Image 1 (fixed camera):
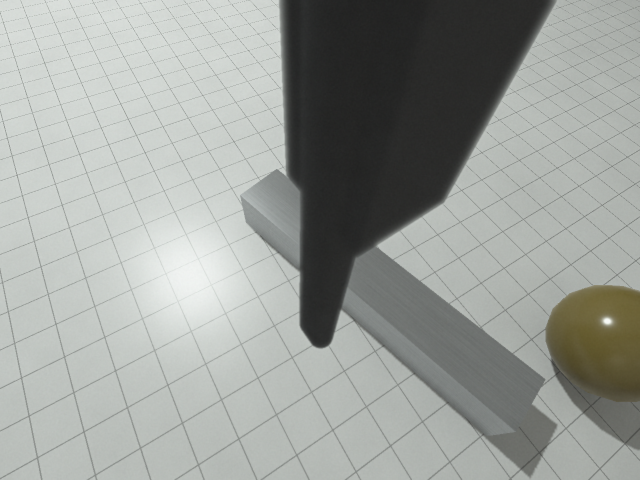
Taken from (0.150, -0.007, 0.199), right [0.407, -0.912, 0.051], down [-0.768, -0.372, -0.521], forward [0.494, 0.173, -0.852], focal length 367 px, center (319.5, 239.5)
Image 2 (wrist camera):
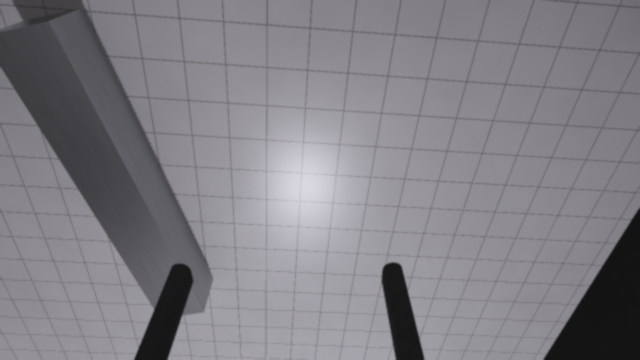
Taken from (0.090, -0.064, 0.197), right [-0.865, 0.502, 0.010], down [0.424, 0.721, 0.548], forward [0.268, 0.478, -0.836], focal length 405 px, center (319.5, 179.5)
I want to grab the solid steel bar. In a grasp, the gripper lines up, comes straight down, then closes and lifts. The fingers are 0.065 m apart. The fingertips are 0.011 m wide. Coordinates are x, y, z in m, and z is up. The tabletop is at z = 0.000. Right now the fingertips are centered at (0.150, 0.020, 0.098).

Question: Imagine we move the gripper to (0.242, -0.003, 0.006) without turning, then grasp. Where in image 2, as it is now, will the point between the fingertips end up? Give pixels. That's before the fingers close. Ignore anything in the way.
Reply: (138, 186)

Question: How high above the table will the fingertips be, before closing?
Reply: 0.006 m

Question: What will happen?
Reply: It's held firmly, and lifts cleanly.

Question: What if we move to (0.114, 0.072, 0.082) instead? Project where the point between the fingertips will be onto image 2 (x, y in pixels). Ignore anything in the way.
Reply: (429, 288)

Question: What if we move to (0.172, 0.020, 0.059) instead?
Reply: (250, 226)

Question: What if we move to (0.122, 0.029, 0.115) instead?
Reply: (379, 296)

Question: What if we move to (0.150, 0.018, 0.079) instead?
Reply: (287, 233)

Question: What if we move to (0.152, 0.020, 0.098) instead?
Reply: (283, 274)
